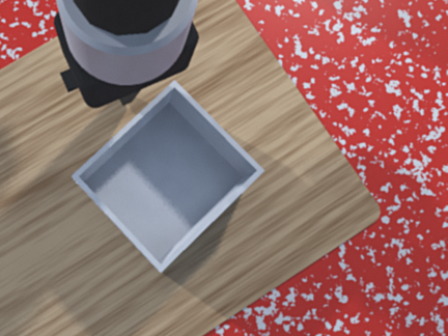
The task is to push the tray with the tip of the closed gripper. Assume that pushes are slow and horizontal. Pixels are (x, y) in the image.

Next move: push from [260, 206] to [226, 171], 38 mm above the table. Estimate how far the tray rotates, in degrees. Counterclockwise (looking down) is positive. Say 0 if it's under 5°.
14
